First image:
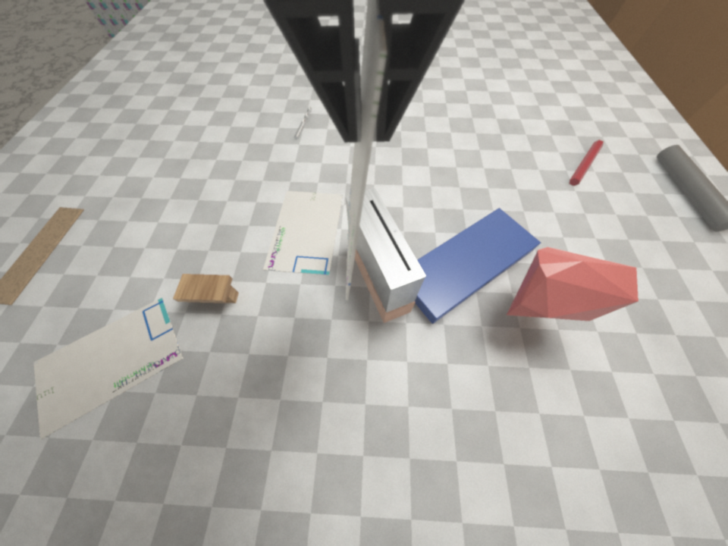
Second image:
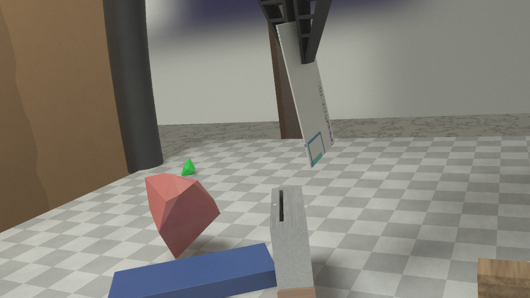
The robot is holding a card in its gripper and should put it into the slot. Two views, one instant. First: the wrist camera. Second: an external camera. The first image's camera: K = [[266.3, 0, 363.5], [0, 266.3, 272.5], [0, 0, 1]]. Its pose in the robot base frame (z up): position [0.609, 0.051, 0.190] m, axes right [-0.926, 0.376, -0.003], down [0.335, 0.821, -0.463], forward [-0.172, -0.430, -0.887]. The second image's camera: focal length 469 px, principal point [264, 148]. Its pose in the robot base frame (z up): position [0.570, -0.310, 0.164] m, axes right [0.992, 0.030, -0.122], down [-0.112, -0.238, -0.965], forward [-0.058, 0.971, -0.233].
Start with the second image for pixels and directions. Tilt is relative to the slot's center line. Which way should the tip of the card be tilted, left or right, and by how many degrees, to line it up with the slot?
Left, 7 degrees
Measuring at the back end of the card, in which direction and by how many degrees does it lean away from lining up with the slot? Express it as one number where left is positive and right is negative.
+7°
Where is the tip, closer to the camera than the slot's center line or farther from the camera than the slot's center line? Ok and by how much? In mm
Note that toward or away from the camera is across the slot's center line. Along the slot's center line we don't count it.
16.7 mm farther
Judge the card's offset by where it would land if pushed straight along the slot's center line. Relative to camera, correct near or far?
Near
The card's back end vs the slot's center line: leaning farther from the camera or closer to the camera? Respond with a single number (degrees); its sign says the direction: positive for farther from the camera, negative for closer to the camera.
0
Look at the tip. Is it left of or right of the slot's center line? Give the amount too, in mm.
30.3 mm right
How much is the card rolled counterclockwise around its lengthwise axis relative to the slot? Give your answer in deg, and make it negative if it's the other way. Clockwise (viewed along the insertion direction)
-22
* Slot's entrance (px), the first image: [389, 233]
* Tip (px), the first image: [348, 247]
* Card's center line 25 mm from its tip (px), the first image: [352, 210]
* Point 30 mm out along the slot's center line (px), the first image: [393, 197]
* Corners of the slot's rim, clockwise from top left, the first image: [369, 200], [372, 199], [411, 270], [407, 271]
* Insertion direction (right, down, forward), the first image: [0.00, 0.46, 0.89]
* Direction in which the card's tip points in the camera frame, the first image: [-0.12, 0.50, 0.86]
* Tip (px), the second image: [323, 154]
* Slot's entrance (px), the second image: [281, 204]
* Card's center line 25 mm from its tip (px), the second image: [315, 117]
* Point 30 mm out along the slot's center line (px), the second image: [275, 158]
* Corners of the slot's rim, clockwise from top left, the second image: [279, 190], [282, 189], [283, 221], [279, 221]
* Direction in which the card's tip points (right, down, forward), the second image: [0.25, 0.94, 0.22]
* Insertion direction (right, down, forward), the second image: [0.12, 0.96, 0.23]
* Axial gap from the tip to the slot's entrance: 24.9 mm
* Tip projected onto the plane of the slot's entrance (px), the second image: [327, 190]
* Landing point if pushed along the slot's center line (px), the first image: [350, 272]
